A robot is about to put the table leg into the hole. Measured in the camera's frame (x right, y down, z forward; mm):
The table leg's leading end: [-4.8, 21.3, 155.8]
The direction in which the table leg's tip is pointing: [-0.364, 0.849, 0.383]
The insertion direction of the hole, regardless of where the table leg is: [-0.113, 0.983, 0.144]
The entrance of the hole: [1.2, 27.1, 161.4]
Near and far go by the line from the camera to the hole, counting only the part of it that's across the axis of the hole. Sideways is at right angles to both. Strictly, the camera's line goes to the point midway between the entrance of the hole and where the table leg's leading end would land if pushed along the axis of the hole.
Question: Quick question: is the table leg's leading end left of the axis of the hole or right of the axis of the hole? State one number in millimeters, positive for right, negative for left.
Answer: -6.6
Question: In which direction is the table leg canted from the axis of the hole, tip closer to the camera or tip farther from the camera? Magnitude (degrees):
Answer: 15° farther
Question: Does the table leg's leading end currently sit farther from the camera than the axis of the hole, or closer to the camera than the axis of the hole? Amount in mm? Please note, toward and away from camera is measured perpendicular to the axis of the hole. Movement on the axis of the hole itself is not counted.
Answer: 4.9 mm closer
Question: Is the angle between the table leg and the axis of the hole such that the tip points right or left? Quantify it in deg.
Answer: 15° left
